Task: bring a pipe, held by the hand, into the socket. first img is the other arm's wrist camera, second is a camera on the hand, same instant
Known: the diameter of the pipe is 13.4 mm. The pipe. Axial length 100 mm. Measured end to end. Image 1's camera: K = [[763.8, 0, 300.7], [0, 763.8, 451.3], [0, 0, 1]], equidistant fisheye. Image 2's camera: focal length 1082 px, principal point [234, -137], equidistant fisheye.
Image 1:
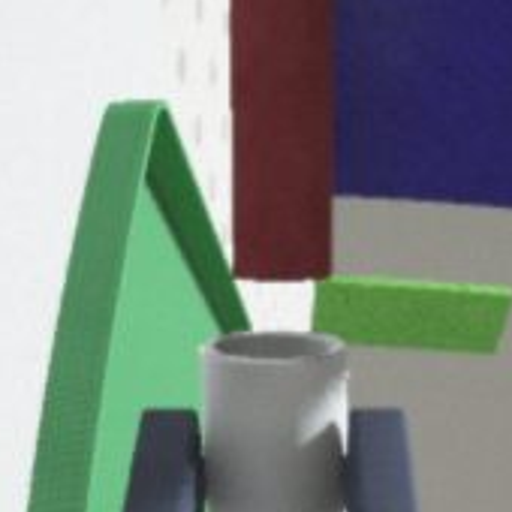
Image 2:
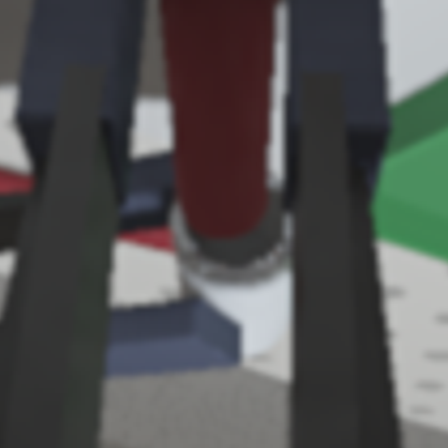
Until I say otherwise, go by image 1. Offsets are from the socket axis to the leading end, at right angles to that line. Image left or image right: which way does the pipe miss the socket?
Image right
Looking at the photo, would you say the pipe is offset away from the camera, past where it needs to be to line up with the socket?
No
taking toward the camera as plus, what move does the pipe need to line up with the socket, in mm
-2.1 mm
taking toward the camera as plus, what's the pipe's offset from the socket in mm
+2.1 mm
